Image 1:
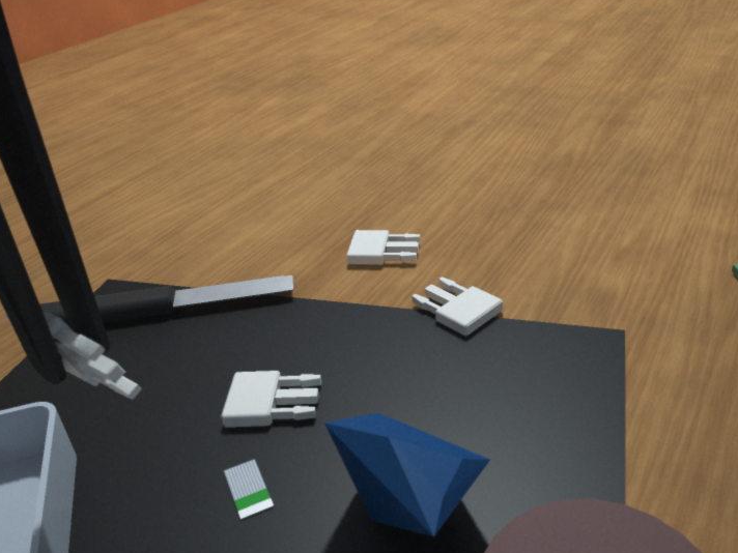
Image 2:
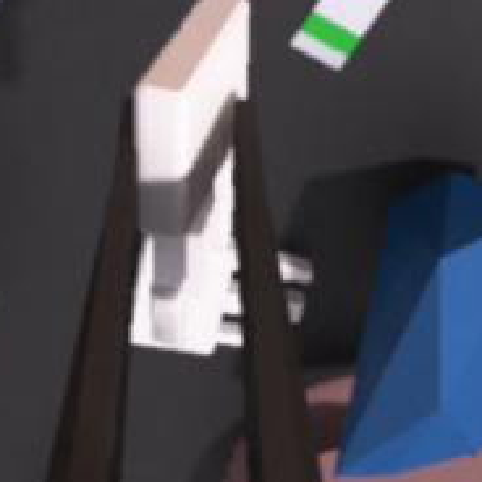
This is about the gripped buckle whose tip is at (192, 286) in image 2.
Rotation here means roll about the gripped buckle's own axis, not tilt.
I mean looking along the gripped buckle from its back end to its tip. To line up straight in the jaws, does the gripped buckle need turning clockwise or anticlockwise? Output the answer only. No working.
anticlockwise
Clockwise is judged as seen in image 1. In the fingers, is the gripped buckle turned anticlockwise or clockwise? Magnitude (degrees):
18.1 degrees anticlockwise
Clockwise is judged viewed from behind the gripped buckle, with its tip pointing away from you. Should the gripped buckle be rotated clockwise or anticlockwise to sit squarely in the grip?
anticlockwise
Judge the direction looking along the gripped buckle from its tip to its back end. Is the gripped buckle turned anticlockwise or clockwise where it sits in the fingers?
anticlockwise
